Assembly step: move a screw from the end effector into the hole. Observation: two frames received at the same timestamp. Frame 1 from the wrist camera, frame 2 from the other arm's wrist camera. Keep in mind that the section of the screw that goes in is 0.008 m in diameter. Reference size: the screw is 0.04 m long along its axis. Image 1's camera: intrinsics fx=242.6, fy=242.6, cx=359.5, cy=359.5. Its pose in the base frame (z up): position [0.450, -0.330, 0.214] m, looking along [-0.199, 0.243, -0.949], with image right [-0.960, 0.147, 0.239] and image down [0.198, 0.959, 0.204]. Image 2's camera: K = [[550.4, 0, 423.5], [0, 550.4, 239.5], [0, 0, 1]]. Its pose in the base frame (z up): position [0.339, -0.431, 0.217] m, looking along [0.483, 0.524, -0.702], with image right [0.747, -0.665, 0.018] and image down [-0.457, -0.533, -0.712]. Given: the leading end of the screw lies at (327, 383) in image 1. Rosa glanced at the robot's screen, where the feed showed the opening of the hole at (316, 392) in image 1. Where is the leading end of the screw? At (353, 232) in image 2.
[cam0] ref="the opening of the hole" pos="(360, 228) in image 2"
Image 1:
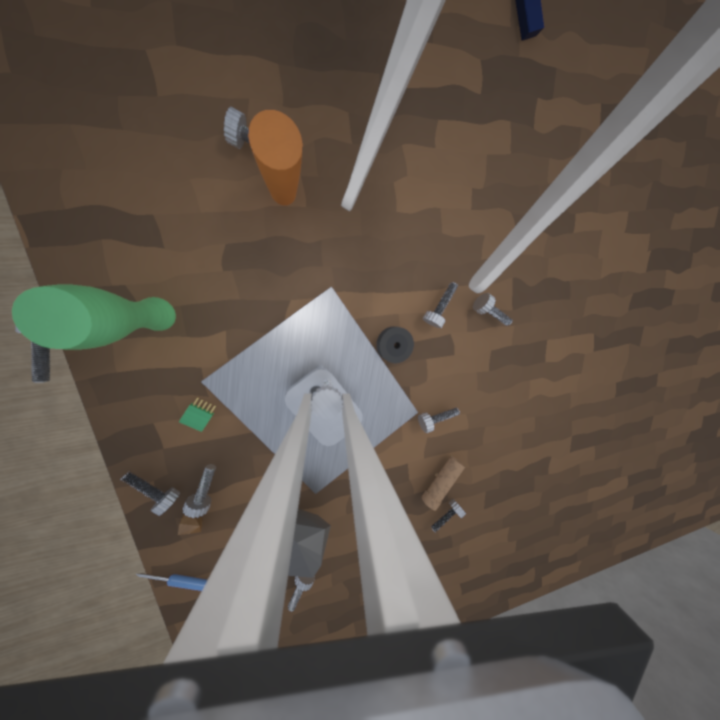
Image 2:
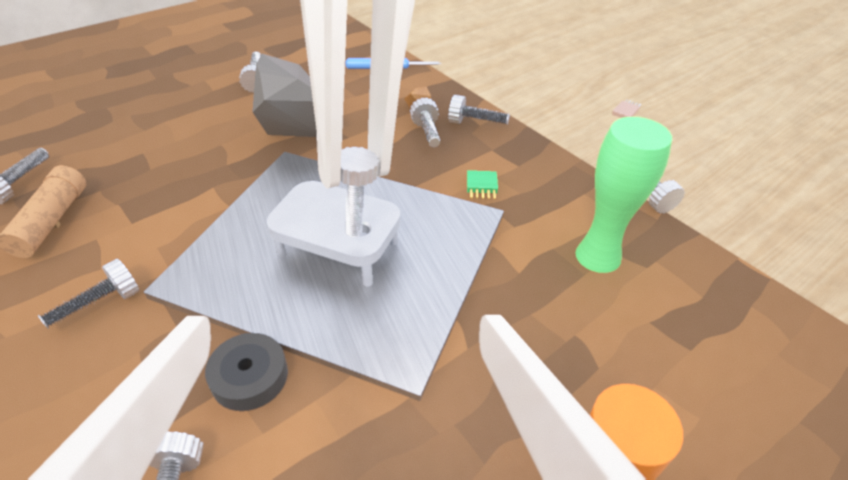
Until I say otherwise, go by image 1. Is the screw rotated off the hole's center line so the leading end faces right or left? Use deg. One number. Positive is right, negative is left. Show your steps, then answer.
Leading end at (327, 383)
30 mm back along its center line: (327, 398)
If it were straight, that would be at (332, 397)
The difference has a component of 5.4 px left
At about 1.59 px/mm, that's 5.4 / 1.59 = 3.4 mm
Its tail end leans asin(3.4 / 30) = 7° that way, so its leading end points right
Answer: 7
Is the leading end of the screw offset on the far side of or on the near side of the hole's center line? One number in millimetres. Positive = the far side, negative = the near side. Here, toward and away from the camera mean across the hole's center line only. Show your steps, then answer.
Image 1: leading end at (327, 383), hole at (316, 392)
Image 2: leading end at (353, 232), hole at (360, 228)
Let g be the gap along the axis, d the offset away from image 1's camera, and s the offset to the right in image 1
s ≈ 9.8 mm
In image 1 it looks -4.3 mm out along the axis: 0.33 g + 0.94 d - 0.07 s = -4.3
In image 2 it looks -1.3 mm out along the axis: 0.73 g + 0.54 d - 0.42 s = -1.3
Solving: g = 9.1 mm, d = -7.0 mm
Answer: -7.0
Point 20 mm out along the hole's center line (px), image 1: (318, 401)
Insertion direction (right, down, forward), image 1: [-0.24, -0.20, 0.95]
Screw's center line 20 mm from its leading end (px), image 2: (355, 197)
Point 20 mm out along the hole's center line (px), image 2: (358, 197)
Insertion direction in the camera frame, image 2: [-0.02, 0.71, 0.70]
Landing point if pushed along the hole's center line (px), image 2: (355, 245)
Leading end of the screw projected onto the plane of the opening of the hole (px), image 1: (326, 380)
